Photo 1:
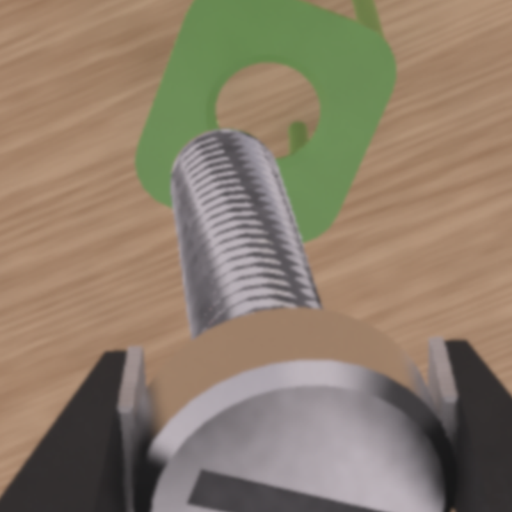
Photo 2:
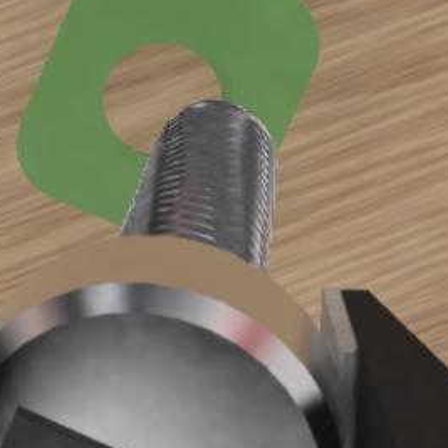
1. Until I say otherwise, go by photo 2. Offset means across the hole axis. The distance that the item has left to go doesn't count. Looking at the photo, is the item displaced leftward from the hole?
No

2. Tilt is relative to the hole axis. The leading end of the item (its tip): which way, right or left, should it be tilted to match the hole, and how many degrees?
Left, 7°

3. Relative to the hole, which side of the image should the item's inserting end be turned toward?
Left

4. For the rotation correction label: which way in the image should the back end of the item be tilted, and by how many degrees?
Right, 7°
